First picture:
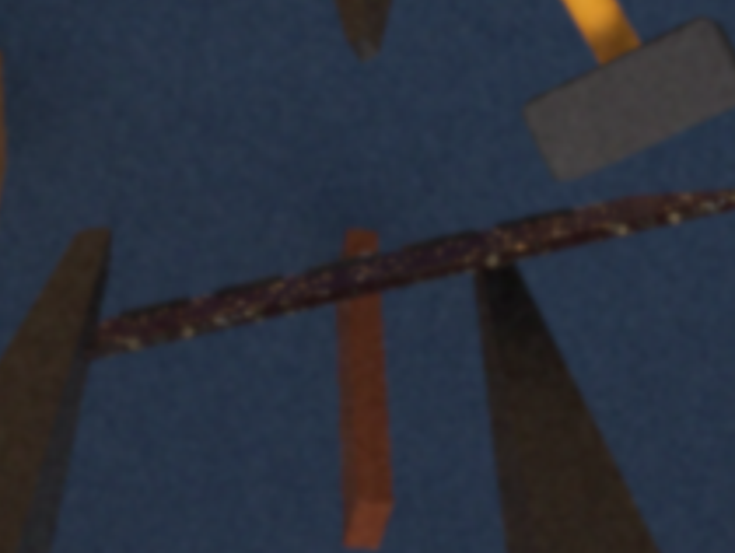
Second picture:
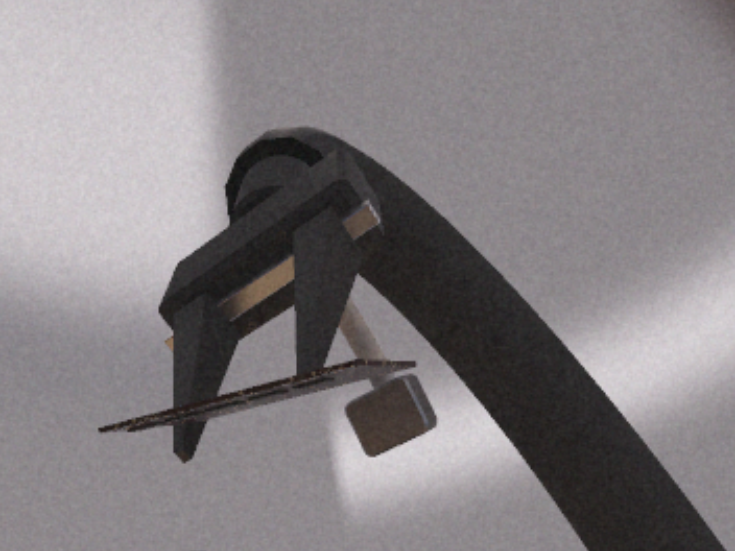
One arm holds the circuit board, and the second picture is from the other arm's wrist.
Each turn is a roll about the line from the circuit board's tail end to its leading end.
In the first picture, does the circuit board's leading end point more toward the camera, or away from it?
away
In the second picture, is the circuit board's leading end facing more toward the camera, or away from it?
toward
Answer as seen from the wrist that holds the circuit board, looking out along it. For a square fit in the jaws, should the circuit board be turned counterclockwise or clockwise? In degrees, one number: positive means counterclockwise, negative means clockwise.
-16
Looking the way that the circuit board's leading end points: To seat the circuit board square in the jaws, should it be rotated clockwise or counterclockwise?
clockwise
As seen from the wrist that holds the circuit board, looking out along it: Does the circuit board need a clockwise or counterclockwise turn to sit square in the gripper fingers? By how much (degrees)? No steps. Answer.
16° clockwise
